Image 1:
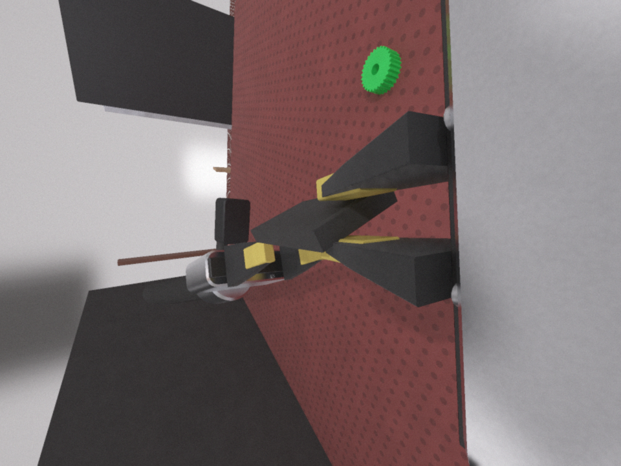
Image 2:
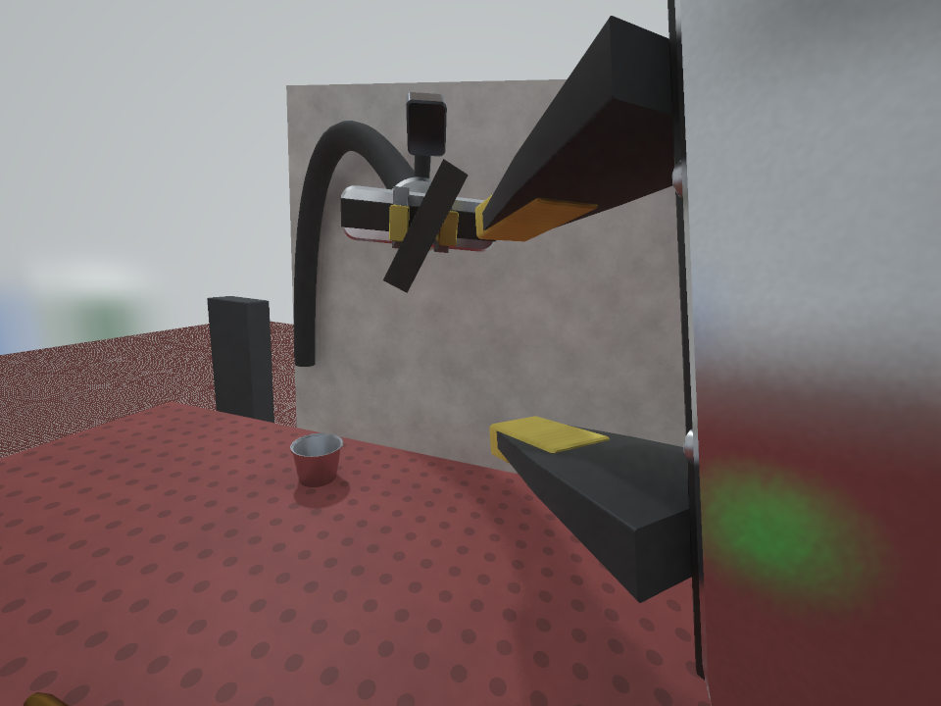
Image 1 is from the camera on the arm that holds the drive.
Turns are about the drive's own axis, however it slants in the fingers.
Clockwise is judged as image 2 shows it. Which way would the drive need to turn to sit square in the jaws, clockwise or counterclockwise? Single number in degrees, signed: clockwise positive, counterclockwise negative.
-24.3
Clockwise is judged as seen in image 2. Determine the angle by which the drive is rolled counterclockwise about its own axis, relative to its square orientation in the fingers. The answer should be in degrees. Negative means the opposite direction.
-24.3
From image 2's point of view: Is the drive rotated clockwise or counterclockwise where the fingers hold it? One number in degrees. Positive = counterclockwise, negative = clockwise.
-24.3
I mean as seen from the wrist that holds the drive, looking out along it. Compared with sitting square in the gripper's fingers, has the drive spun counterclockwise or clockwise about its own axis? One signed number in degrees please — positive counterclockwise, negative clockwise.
24.3
